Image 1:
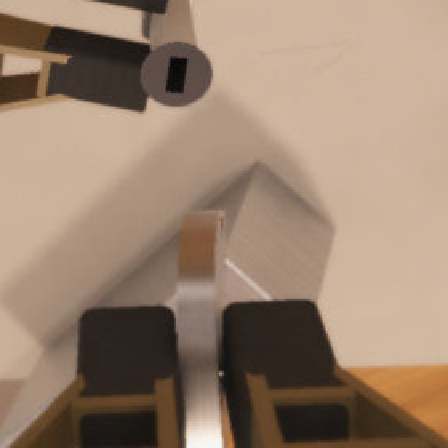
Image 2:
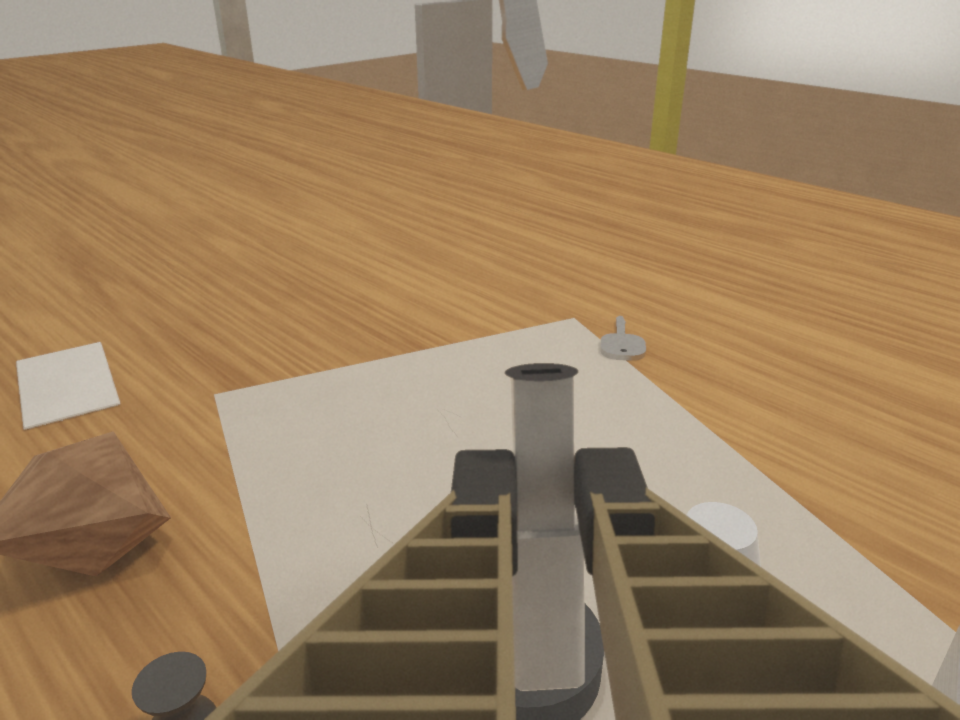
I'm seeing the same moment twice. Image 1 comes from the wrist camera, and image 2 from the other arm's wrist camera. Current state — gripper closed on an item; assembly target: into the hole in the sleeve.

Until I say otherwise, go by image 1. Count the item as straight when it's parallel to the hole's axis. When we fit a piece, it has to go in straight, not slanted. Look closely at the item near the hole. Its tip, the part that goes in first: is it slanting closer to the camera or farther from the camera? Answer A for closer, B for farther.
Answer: B

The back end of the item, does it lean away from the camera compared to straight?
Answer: No

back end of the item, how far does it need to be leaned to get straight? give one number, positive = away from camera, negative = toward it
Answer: +12°

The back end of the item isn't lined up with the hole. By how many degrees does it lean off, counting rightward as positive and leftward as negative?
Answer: -5°

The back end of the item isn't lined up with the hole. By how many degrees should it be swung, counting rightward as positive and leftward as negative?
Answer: +5°

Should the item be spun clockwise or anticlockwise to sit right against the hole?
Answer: clockwise

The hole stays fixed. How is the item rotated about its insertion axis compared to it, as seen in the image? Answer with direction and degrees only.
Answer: counterclockwise 10 degrees

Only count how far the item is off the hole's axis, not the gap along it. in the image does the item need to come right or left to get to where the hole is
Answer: left

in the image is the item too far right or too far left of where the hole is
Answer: too far right

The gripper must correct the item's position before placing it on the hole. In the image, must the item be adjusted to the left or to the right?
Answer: To the left
